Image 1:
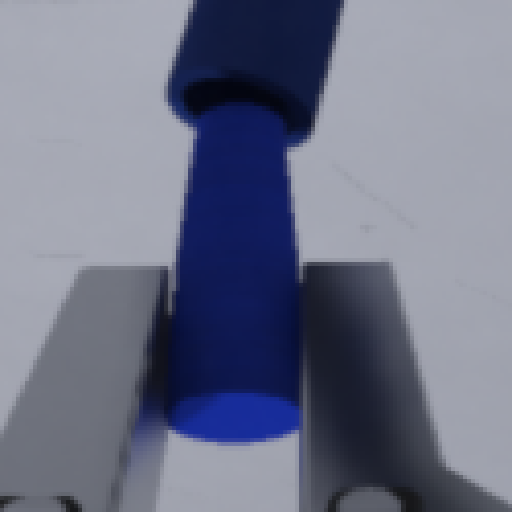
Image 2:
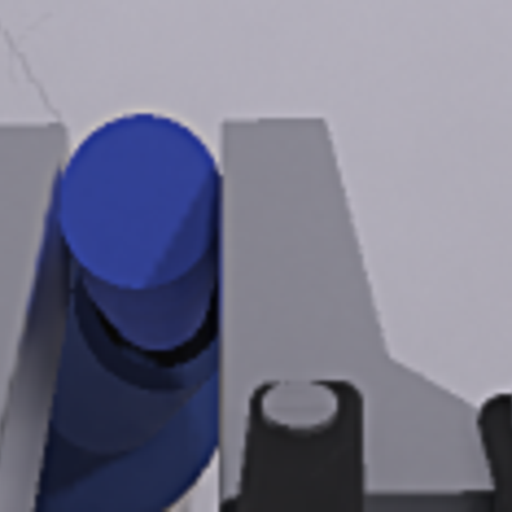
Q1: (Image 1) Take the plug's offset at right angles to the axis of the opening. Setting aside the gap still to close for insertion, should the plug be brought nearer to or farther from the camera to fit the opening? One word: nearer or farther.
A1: farther
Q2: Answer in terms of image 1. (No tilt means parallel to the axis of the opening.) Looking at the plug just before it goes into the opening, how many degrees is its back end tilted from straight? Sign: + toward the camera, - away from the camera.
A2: +2°
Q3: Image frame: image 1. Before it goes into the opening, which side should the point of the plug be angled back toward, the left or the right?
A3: It should be angled back toward the right.
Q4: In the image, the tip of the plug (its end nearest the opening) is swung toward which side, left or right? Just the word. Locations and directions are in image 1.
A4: left
